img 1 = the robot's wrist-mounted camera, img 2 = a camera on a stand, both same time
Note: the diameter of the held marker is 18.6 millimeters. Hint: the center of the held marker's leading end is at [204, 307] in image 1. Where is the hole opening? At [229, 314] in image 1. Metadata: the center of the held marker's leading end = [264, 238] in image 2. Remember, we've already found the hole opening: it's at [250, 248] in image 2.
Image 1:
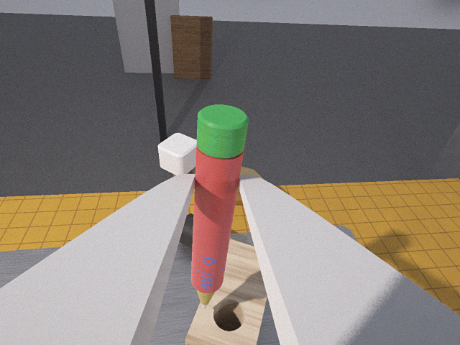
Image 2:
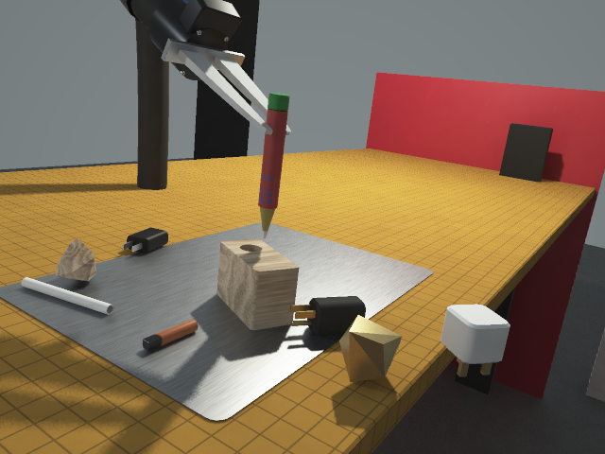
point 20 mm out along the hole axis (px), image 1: [231, 300]
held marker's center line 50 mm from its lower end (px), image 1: [209, 260]
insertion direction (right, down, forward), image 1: [-0.06, 0.76, 0.65]
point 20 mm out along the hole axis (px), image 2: [252, 227]
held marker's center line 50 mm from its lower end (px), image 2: [269, 188]
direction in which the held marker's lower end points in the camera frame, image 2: [-0.12, 0.94, 0.33]
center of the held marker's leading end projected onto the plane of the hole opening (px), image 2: [263, 245]
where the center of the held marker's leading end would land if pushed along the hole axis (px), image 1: [204, 312]
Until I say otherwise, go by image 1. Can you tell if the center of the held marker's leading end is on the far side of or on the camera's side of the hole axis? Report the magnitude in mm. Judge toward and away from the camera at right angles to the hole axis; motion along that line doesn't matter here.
0.0 mm
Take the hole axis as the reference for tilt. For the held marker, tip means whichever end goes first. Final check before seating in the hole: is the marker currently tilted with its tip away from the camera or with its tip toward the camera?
It is tilted with its tip 3° toward the camera.
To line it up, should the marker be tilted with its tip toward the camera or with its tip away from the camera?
Tilt it 3° with its tip away from the camera.
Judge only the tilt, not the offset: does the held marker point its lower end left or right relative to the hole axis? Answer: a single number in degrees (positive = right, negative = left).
-2
